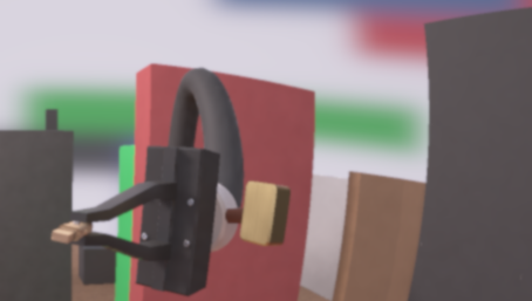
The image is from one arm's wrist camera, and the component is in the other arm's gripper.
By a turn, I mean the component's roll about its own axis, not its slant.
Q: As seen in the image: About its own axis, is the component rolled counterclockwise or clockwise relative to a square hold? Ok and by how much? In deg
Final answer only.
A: Clockwise, 7 deg
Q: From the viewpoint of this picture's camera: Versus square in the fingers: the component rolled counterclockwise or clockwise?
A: Clockwise
